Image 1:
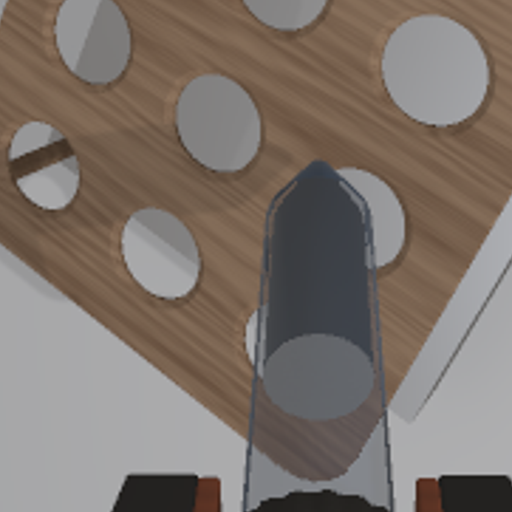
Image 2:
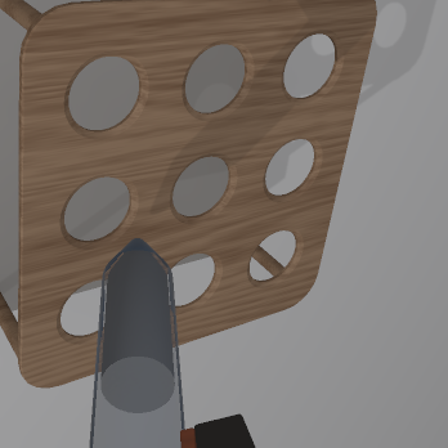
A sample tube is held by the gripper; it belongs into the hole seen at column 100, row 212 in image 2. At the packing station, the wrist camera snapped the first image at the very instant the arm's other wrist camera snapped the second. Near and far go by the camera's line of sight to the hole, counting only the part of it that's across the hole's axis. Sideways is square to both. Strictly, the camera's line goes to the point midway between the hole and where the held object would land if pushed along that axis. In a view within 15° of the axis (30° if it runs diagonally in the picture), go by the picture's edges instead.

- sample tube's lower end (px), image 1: (318, 170)
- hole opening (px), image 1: (352, 221)
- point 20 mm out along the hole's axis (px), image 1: (302, 263)
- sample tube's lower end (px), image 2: (137, 244)
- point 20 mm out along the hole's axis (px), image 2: (137, 254)
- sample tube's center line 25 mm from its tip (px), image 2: (137, 305)
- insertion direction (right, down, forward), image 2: [-0.48, -0.41, 0.78]
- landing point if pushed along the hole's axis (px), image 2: (126, 232)
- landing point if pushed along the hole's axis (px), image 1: (334, 160)
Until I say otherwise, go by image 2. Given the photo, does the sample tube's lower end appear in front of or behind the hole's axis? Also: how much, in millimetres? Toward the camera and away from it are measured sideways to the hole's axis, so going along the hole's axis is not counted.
11.5 mm behind
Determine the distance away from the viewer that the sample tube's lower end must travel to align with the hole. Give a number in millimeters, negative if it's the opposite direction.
-11.5
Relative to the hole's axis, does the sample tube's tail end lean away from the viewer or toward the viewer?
toward
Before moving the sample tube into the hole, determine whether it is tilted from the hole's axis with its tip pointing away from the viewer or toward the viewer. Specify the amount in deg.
19.8° away
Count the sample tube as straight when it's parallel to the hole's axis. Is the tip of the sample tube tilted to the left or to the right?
The tip is tilted to the right.
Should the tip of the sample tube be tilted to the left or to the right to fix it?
The tip should be tilted to the left.
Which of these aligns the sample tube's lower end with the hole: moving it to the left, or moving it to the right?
left
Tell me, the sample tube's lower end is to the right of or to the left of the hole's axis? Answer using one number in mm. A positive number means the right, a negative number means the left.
1.5
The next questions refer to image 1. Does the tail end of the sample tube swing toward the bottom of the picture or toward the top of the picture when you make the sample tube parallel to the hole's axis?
up
